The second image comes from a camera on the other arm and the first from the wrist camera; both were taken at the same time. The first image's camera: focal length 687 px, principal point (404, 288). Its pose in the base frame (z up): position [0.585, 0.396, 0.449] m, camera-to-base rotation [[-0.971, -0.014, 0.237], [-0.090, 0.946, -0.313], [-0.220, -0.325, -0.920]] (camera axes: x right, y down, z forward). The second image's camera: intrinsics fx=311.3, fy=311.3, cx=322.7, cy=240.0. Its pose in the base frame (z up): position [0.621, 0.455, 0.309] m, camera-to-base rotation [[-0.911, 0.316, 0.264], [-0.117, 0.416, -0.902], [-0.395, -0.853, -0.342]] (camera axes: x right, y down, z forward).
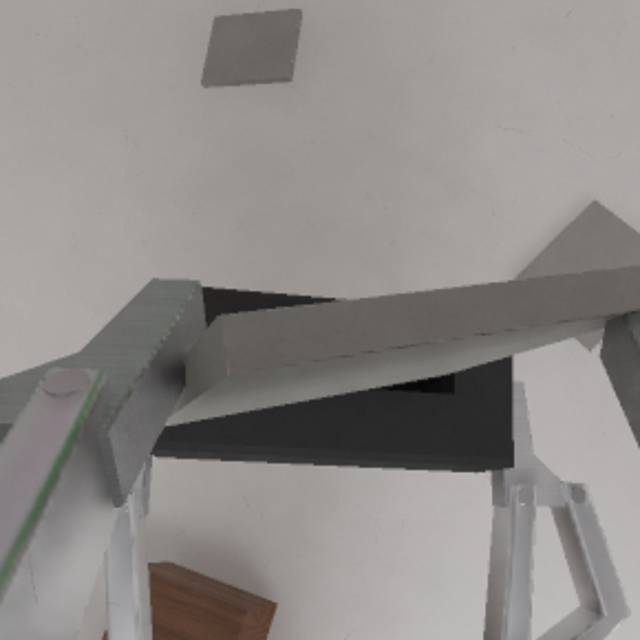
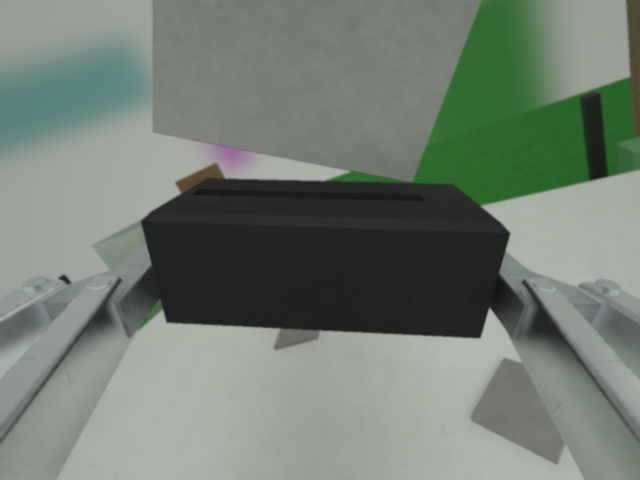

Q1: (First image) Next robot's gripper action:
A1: Tilt the held tile's rear end 13 deg left, pivoting on its leading end. Twist it 15 deg clockwise, as seen from its rear end. Shift the held tile 2.4 mm right and 5.3 mm up in the image. Then push it straight in.
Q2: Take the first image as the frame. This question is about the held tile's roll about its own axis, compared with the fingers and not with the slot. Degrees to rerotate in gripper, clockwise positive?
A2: +15°
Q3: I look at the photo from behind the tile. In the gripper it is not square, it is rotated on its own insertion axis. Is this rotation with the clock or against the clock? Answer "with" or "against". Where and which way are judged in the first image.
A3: against
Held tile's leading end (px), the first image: (311, 385)
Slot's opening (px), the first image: (318, 371)
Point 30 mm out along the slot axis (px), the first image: (330, 346)
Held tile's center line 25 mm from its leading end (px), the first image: (348, 369)
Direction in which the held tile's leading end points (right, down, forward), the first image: [-0.41, 0.25, 0.88]
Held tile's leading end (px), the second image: (296, 157)
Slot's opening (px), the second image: (306, 194)
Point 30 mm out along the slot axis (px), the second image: (305, 85)
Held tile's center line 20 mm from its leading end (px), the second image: (312, 77)
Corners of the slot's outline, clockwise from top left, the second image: (190, 194), (200, 188), (420, 194), (425, 201)
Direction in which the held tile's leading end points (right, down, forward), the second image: [-0.24, 0.87, 0.44]
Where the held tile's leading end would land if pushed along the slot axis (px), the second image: (297, 199)
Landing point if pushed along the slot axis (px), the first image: (308, 393)
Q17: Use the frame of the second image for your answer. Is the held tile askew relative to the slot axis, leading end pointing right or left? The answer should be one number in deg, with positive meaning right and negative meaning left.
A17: -13
